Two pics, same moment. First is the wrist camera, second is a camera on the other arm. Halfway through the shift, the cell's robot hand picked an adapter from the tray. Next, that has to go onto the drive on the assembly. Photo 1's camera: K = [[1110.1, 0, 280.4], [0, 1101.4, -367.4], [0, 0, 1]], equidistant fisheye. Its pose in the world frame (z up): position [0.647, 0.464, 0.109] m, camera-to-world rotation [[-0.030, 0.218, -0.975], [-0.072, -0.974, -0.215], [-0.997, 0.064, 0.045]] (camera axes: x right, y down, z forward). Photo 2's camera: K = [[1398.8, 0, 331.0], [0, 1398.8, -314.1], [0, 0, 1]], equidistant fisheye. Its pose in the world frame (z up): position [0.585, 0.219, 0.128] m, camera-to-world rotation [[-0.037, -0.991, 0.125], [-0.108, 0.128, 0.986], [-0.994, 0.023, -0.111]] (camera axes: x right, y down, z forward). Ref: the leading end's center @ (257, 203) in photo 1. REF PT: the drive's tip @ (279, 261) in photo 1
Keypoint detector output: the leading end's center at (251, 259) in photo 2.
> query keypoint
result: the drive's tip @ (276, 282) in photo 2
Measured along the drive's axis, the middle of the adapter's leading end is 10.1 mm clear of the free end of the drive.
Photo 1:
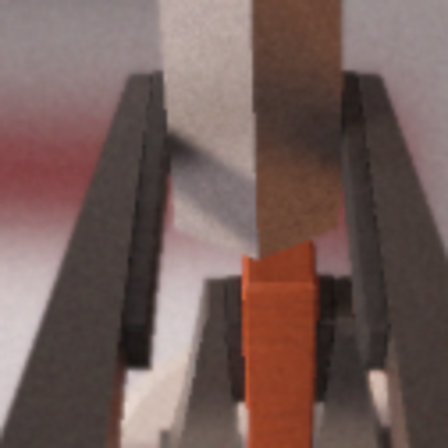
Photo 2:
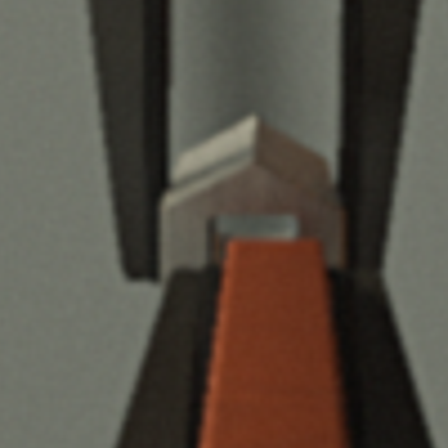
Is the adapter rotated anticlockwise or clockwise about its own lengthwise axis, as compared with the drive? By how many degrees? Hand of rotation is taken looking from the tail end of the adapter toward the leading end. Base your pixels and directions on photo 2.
0.0°
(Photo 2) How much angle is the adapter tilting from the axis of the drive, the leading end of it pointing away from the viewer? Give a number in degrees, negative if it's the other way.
-3.3
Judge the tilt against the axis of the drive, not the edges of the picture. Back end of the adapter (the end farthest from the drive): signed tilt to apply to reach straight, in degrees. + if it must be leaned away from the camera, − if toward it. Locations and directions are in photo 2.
-3.3°
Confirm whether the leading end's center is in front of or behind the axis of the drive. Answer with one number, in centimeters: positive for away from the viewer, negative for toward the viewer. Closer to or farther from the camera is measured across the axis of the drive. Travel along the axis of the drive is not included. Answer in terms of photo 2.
0.1
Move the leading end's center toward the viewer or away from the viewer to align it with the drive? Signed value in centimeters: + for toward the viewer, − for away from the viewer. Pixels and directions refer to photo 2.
0.1
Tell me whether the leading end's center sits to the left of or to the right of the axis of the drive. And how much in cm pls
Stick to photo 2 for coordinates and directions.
0.3 cm left
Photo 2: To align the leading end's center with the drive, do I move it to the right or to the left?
Right
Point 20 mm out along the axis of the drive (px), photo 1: (279, 146)
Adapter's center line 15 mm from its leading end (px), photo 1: (254, 107)
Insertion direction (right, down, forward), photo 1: [0.00, 0.98, 0.22]
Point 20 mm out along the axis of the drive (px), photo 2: (277, 232)
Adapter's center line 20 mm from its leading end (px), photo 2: (253, 223)
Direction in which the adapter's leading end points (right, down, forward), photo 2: [0.05, -0.18, -0.98]
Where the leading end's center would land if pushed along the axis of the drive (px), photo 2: (249, 286)
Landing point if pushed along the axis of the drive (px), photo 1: (258, 258)
